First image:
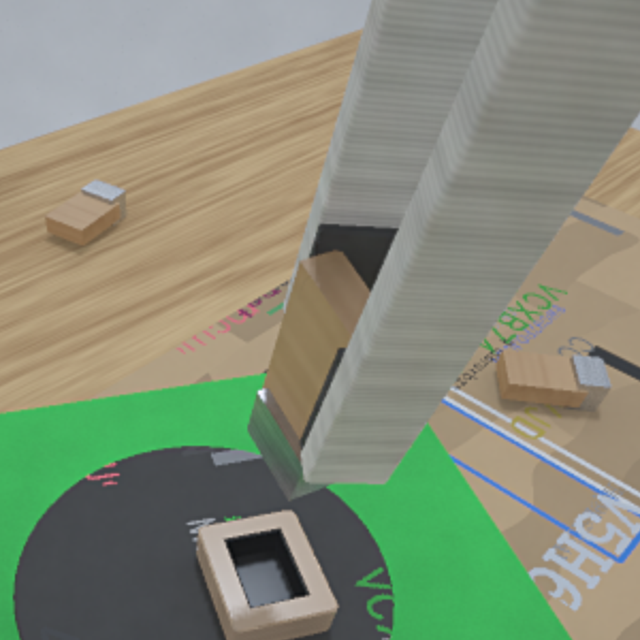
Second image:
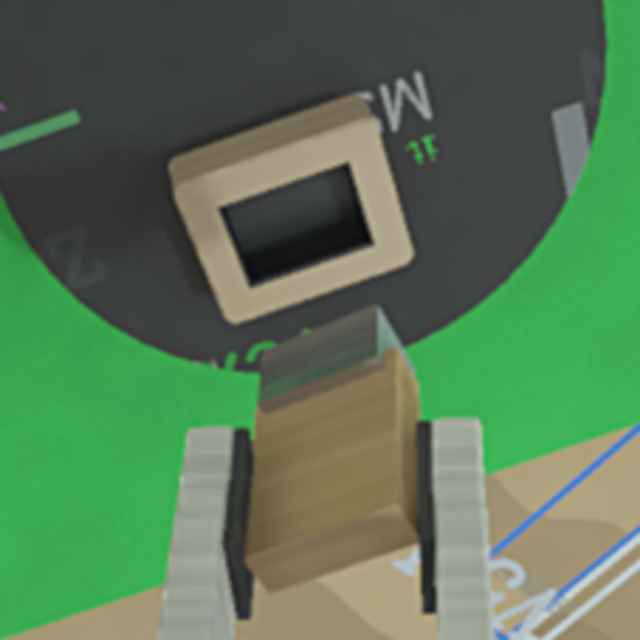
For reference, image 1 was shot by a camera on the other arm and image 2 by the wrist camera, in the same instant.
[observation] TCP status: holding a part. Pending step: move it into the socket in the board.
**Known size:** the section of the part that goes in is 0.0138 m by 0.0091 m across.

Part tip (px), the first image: (292, 457)

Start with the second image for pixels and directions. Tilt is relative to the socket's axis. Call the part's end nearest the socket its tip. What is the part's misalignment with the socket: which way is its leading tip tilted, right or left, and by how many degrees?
Right, 12 degrees
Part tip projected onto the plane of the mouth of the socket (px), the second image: (299, 229)
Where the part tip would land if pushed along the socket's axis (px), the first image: (267, 565)

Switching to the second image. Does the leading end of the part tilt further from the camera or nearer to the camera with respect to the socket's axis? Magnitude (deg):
1° nearer
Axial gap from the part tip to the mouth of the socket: 27.9 mm
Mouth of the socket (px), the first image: (265, 566)
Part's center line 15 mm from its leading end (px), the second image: (335, 448)

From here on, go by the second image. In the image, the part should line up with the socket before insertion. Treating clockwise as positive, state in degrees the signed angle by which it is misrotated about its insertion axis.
-11°

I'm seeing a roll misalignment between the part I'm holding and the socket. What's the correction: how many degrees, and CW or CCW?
11° CW
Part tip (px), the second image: (338, 356)

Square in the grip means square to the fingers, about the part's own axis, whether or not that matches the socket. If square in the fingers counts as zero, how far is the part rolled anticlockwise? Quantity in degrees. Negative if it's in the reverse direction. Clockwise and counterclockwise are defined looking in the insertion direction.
23
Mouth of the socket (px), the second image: (298, 227)
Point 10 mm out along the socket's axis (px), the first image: (273, 532)

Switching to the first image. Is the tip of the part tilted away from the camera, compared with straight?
Yes

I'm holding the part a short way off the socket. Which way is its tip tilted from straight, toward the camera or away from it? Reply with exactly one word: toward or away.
away

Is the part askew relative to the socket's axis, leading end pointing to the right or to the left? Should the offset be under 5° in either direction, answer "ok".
Left

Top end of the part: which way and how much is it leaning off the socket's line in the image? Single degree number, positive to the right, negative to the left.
6°
